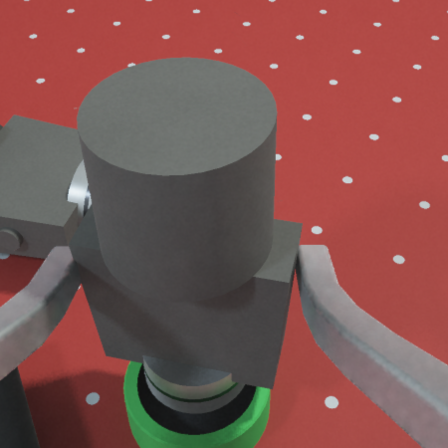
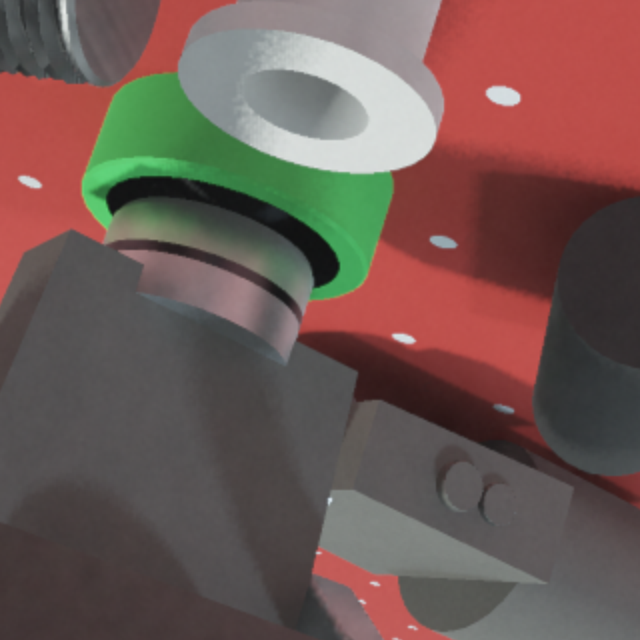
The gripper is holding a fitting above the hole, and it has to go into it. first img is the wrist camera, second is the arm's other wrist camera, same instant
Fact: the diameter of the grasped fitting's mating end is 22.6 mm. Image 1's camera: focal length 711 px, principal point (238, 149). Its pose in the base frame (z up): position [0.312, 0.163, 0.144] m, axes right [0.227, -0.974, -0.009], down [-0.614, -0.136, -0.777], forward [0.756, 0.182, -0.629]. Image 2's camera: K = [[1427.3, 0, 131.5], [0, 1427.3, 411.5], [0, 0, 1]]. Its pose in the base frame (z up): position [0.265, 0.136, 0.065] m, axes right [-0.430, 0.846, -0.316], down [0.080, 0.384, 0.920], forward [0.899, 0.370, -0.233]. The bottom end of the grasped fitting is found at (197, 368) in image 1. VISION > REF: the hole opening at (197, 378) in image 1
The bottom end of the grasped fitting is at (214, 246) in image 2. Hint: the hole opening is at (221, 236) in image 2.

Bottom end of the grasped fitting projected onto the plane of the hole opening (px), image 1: (197, 369)
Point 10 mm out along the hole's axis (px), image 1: (195, 350)
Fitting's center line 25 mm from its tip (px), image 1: (191, 293)
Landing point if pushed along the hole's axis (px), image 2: (215, 242)
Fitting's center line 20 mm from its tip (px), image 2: (155, 418)
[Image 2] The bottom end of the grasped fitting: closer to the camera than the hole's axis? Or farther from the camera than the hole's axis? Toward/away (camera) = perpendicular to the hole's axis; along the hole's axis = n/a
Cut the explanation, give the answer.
Farther
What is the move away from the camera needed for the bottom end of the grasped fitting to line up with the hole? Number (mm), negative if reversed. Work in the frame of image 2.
-2.2
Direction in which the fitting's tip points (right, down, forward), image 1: [0.01, 0.78, 0.63]
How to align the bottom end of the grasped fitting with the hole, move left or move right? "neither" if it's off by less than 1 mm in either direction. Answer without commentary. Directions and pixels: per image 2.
neither
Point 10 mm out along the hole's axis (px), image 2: (192, 322)
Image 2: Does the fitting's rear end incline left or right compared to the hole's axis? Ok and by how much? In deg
0 deg
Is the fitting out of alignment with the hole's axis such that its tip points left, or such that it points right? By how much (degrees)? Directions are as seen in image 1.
0 deg
